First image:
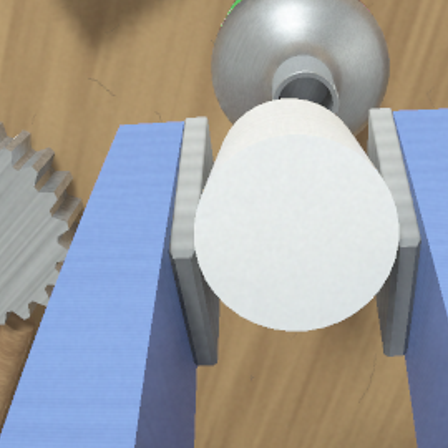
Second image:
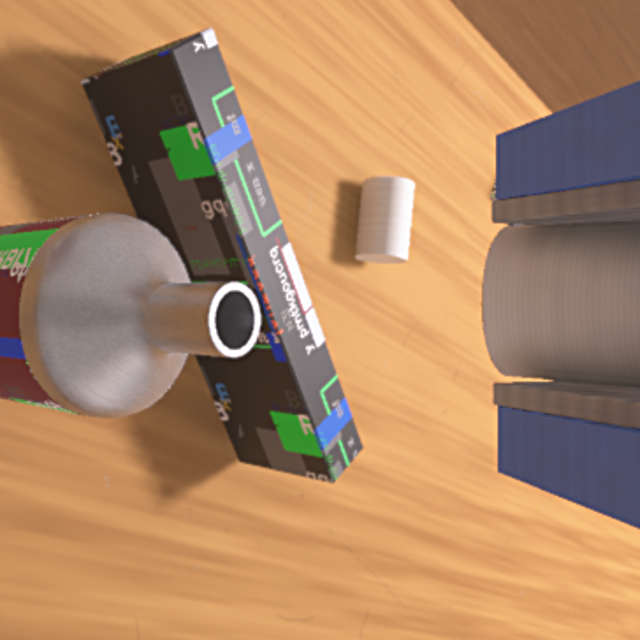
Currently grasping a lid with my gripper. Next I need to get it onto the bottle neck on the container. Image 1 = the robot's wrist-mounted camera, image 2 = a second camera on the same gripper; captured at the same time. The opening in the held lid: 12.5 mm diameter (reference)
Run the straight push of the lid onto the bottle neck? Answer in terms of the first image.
No. Swing the lid's back end 8 deg toward the bottom of the picture, pivoting on its leading end. Shift the lid 3.2 mm right and 1.9 mm toward the bottom of the picture. Then push it straight on.
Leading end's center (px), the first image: (289, 169)
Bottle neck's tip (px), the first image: (305, 104)
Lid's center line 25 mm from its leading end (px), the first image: (296, 231)
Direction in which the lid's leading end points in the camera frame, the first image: [-0.03, -0.19, 0.98]
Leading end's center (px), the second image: (506, 300)
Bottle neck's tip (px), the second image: (235, 319)
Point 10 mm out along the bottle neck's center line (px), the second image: (291, 321)
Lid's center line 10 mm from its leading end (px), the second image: (615, 303)
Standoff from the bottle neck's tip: 37.1 mm
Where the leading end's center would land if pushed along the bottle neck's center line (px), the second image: (244, 298)
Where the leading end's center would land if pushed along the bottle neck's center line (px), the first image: (286, 93)
